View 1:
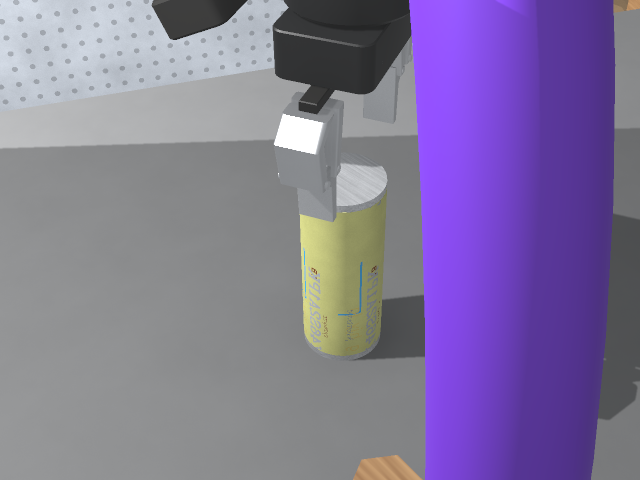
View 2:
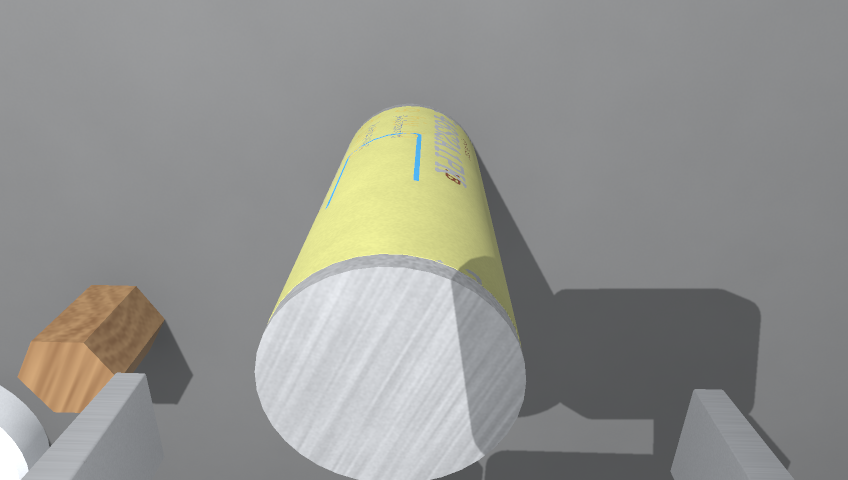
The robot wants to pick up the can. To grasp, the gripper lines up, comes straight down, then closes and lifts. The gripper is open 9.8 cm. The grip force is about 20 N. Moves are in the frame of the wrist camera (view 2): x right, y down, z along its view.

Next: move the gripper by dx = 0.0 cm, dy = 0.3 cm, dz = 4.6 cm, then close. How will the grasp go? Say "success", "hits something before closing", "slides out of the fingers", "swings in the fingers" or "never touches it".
slides out of the fingers

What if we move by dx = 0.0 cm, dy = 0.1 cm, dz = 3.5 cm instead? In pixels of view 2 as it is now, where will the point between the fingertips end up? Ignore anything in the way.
(419, 384)
